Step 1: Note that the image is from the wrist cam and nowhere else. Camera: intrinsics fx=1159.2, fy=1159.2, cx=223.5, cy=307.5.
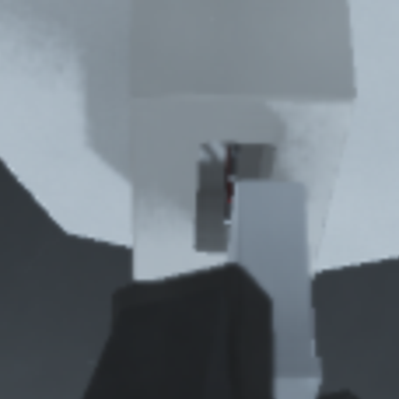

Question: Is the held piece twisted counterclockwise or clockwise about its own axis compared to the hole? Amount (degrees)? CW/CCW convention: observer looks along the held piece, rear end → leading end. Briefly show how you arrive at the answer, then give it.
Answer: Across its leading end, its midline runs from (228, 234) to (294, 236)
Matched to the hole, that would run from (228, 234) to (294, 236)
So it's rolled about 0°
=> 0°
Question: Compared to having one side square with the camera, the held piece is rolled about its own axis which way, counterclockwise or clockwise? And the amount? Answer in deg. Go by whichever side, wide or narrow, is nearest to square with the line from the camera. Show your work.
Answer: Across its leading end, its midline runs from (228, 234) to (294, 236)
Square to the camera, that would run from (228, 236) to (295, 234)
So it's rolled about 6° clockwise
=> clockwise, 6°
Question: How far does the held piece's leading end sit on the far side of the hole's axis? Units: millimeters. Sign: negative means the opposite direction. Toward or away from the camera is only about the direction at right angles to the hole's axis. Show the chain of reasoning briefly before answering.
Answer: Leading end at (261, 235), hole at (231, 202)
Gap along the axis ≈ 4.1 mm
Pushed straight in, it lands at (260, 201)
Its miss has a component of 0.0 px to the near side
Scale that way ≈ 5.38 px/mm
Offset = 0.0 / 5.38 = 0.0 mm
=> 0.0
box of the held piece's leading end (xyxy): [223, 178, 306, 284]
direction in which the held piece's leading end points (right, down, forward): [-0.01, -0.88, 0.48]
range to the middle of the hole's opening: 12.0 cm
